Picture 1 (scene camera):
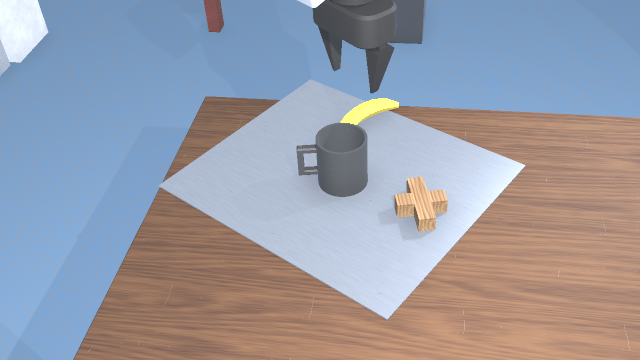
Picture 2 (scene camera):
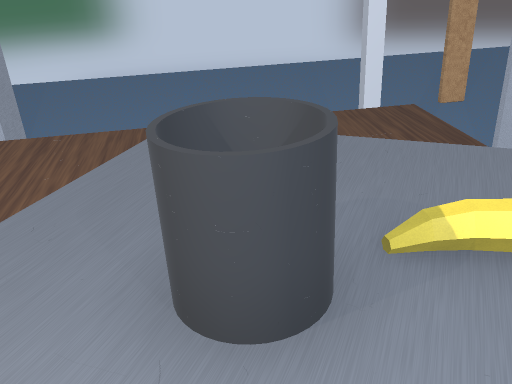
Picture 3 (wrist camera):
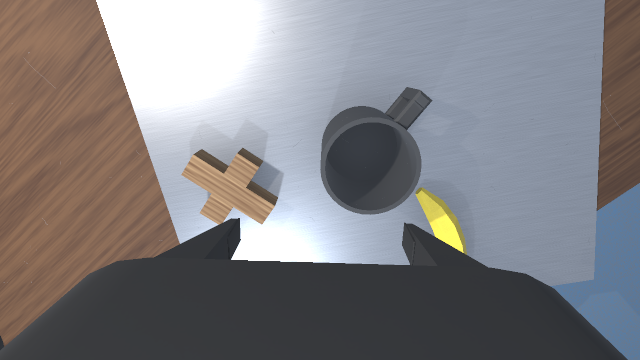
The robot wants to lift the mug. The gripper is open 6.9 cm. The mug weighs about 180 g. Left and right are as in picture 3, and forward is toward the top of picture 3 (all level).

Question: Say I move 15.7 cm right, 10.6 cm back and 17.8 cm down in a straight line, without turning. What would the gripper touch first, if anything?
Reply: The banana
